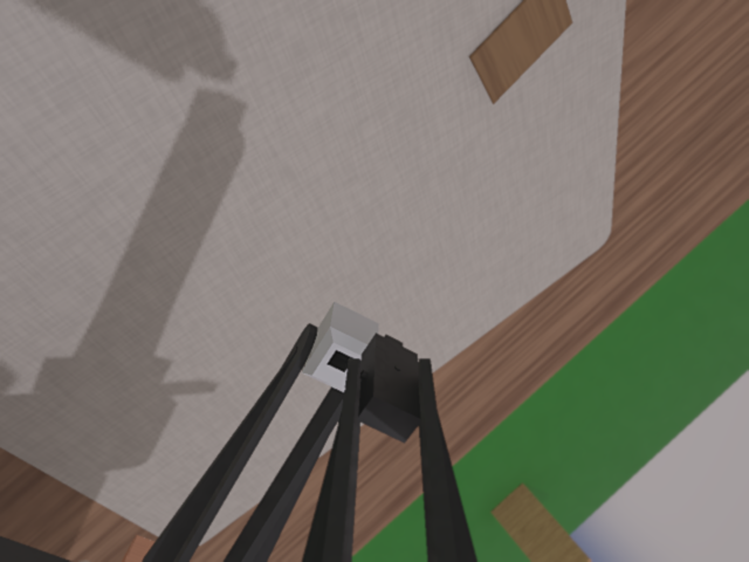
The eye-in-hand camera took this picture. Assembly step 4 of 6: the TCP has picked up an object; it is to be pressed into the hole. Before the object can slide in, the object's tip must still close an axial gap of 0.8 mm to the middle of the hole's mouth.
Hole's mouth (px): x=340, y=361
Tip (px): x=389, y=342
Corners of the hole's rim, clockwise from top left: x=335, y=349, x=354, y=358, x=344, y=372, x=326, y=364
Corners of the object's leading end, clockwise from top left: x=386, y=334, x=398, y=340, x=391, y=350, x=379, y=344
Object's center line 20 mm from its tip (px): x=389, y=387
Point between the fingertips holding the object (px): x=389, y=376
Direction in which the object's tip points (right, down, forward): [0.02, -0.43, 0.90]
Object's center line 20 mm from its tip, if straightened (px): x=389, y=389
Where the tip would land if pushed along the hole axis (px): x=389, y=340

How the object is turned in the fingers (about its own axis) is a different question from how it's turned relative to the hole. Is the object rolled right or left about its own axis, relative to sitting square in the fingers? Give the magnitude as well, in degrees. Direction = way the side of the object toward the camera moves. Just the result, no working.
31° right

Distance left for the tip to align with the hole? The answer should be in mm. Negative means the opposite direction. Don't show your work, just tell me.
12.8

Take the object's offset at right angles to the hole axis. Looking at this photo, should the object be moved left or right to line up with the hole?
It should be moved left.

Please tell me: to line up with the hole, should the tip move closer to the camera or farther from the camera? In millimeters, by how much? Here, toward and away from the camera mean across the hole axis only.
7.5 mm farther

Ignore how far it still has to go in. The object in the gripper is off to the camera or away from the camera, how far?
To the camera, 7.5 mm.

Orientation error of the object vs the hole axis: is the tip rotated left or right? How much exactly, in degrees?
0°

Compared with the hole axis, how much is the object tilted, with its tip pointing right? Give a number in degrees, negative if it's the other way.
0

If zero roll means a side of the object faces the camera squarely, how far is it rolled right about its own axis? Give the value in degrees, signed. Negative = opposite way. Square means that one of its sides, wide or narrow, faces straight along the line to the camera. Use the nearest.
31

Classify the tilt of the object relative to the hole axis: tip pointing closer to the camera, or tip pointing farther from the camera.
Farther
